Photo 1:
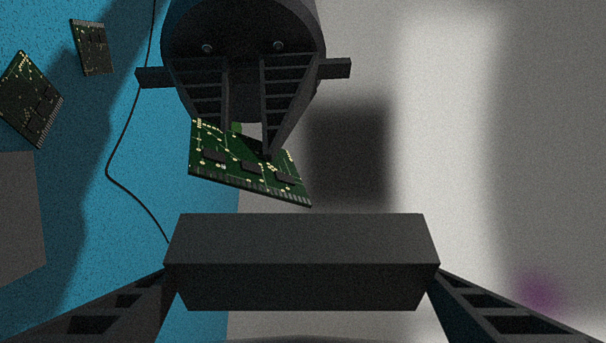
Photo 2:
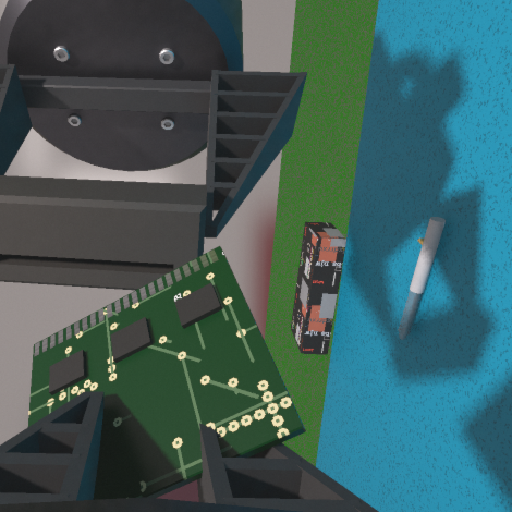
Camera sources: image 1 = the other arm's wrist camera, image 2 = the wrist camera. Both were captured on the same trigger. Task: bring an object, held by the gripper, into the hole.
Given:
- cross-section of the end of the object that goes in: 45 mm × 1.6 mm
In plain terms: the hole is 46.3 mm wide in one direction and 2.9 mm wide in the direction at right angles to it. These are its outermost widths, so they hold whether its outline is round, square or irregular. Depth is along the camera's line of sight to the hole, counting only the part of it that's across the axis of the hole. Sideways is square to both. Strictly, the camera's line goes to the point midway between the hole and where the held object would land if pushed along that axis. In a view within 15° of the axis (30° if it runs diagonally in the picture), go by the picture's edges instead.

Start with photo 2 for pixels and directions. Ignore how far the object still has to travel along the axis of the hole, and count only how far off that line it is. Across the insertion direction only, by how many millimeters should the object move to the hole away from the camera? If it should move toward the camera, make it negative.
+8 mm
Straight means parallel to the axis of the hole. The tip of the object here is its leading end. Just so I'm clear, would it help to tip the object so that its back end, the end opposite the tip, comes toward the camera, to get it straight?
Yes
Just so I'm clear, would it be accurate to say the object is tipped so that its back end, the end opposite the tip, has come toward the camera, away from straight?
No
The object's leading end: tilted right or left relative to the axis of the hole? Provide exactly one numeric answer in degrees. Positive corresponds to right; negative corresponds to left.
-16.5
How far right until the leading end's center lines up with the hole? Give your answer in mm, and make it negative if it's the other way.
-12
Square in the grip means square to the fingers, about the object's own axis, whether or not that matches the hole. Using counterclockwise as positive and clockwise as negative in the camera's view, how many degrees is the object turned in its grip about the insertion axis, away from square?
+30.2°
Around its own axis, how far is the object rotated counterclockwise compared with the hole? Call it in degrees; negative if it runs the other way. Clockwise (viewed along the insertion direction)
+30.0
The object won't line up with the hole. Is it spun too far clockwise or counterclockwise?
It's spun 30.0° too far counterclockwise.
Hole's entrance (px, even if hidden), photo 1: (297, 246)
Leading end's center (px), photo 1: (255, 191)
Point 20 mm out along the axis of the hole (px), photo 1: (298, 197)
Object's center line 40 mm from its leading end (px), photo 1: (243, 138)
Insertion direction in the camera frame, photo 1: [0.00, 0.68, -0.74]
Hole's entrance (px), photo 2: (80, 263)
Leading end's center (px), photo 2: (125, 298)
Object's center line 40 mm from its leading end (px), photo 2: (153, 481)
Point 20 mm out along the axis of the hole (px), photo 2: (58, 307)
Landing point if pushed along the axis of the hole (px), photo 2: (137, 256)
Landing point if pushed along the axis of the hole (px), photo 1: (248, 240)
